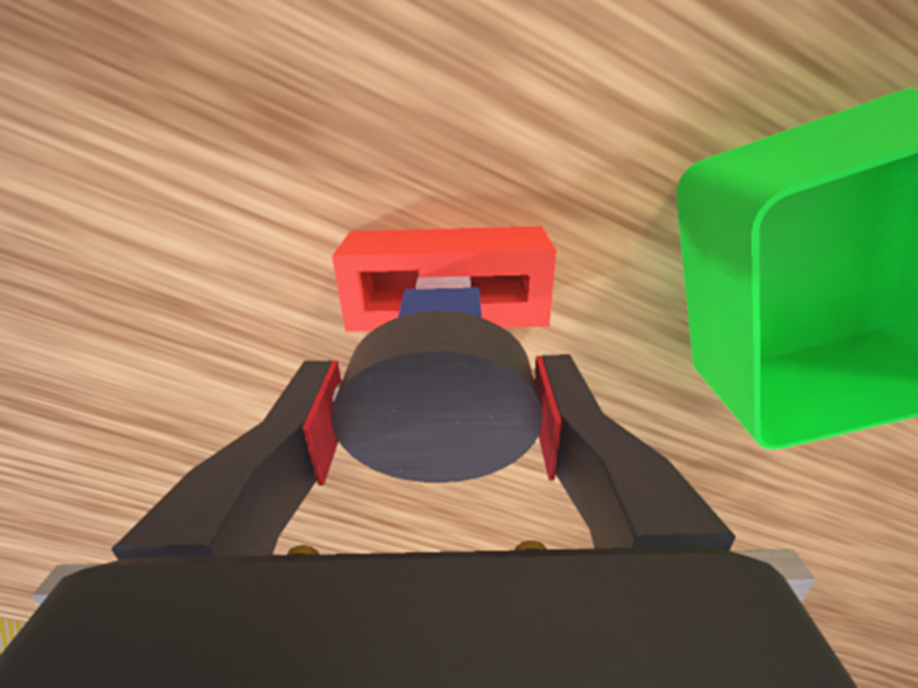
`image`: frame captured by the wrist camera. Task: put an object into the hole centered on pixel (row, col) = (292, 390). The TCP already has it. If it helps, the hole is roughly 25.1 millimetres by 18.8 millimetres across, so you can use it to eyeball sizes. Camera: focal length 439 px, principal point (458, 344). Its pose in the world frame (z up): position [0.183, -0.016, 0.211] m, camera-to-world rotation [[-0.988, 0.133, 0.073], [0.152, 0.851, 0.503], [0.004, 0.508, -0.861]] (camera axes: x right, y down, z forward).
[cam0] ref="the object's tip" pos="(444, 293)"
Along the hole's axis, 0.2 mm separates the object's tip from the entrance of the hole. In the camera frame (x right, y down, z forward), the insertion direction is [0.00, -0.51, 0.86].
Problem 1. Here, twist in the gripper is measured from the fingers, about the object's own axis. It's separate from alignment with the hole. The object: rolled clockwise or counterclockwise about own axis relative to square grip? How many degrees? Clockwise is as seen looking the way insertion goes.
0°
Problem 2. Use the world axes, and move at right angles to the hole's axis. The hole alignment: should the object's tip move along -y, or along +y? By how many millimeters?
3.8 mm -y
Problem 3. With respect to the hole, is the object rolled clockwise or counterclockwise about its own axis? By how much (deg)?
0°
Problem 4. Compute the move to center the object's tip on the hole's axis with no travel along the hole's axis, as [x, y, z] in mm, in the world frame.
[23.0, -3.8, 0.0]
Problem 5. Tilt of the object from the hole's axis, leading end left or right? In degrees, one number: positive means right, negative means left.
0
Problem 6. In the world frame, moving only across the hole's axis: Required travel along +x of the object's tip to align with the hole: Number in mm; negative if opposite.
23.0
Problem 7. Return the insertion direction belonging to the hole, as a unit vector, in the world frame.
[0.00, 0.00, -1.00]
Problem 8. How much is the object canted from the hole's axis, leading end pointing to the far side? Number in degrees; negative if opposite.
0
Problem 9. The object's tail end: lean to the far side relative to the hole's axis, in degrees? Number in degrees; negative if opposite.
0
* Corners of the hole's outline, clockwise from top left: (358, 272), (418, 271), (421, 311), (364, 312)
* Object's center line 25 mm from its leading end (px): (443, 319)
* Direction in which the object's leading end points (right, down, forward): [0.00, -0.51, 0.86]
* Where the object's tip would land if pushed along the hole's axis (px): (444, 292)
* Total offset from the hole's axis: 23.3 mm
